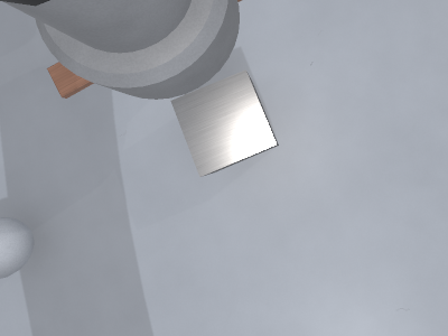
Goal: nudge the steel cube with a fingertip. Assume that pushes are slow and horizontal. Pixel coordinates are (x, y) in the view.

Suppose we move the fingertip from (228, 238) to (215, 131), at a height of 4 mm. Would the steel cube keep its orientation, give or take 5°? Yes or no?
No

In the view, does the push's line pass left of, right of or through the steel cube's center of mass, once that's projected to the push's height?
Left of it

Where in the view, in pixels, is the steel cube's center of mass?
(229, 124)

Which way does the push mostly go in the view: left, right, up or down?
up
